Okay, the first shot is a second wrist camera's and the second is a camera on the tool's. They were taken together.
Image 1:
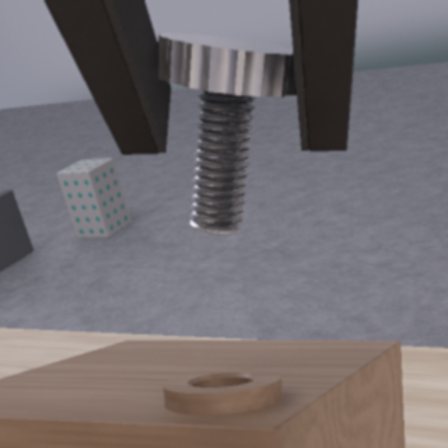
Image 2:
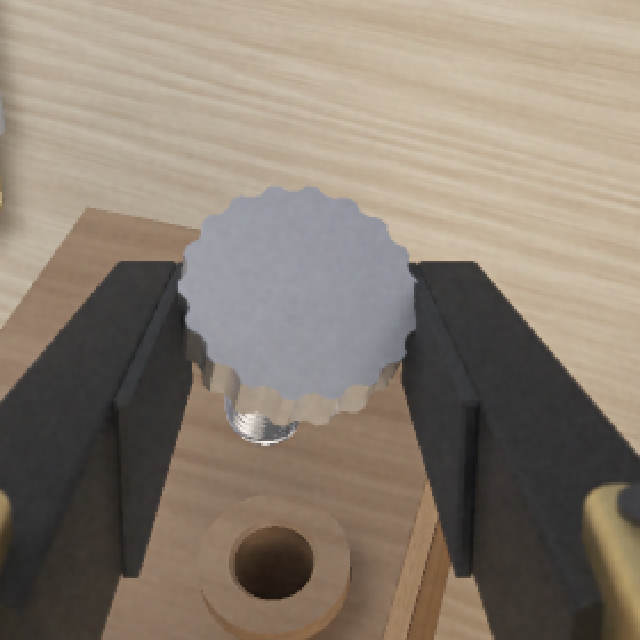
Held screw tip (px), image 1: (216, 226)
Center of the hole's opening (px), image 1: (222, 379)
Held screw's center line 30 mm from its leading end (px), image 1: (230, 53)
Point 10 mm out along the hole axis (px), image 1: (218, 325)
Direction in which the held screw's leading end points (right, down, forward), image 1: [-0.13, 0.91, 0.40]
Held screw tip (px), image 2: (263, 408)
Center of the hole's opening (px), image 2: (273, 559)
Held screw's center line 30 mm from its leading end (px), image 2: (299, 294)
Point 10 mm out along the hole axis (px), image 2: (269, 521)
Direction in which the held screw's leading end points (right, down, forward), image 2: [-0.15, 0.51, 0.85]
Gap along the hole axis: 27.2 mm
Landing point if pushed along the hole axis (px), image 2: (275, 523)
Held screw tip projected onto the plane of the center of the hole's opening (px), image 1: (227, 373)
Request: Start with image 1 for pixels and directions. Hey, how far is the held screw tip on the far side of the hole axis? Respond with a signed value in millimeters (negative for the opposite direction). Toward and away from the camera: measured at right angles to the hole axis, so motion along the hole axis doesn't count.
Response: +5.5
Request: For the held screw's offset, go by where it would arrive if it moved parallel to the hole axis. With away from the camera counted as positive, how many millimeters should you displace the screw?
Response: -5.5 mm
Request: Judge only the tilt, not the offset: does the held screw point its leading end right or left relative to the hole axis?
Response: Left
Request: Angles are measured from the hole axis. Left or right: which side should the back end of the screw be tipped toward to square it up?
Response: Left
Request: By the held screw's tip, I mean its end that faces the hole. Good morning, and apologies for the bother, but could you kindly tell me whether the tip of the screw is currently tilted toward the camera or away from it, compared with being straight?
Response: Away
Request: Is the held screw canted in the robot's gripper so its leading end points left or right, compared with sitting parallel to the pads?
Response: Left
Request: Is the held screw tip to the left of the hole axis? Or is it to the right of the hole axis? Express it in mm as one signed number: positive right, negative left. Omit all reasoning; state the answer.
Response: +1.1
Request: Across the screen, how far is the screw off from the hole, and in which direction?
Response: 1.1 mm to the right
